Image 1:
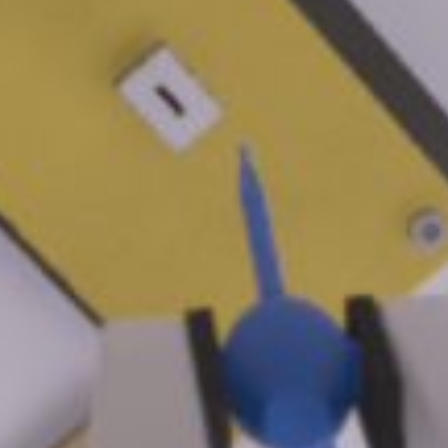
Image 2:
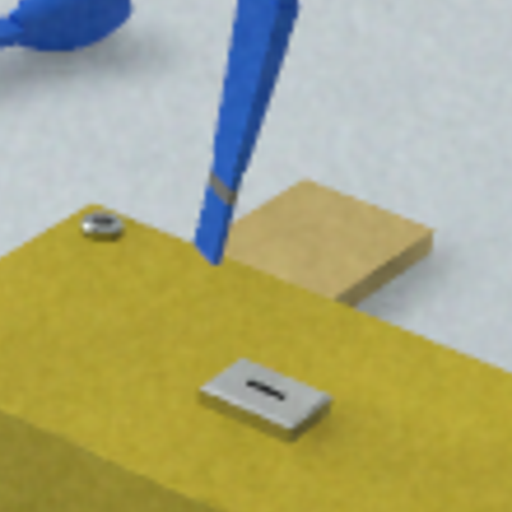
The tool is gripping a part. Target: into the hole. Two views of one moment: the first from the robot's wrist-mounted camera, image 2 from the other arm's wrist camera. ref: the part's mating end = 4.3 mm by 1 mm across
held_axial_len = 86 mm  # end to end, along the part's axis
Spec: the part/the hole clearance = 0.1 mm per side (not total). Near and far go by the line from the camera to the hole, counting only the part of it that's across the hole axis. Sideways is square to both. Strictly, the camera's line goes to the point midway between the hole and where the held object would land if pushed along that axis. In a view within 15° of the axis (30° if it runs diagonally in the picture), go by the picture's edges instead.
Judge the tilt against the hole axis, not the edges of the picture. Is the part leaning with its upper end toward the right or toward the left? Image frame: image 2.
Its upper end is leaning toward the right.
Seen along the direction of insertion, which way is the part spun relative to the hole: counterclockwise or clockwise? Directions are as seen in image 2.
It's spun clockwise.
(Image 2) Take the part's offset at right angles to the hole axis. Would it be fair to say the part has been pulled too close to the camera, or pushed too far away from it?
pushed
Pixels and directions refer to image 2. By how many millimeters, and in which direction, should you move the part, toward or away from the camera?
2 mm toward the camera
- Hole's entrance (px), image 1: (170, 100)
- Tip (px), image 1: (245, 162)
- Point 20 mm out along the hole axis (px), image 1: (194, 144)
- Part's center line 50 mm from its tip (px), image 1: (270, 287)
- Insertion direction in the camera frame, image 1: [-0.10, -0.34, 0.94]
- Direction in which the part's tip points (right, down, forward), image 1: [0.02, -0.30, 0.95]
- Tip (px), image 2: (206, 254)
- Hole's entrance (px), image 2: (266, 389)
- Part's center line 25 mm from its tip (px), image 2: (259, 35)
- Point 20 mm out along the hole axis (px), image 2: (285, 219)
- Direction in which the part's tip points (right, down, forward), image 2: [-0.18, 0.87, 0.46]
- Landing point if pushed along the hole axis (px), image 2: (194, 373)
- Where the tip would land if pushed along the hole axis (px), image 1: (225, 130)
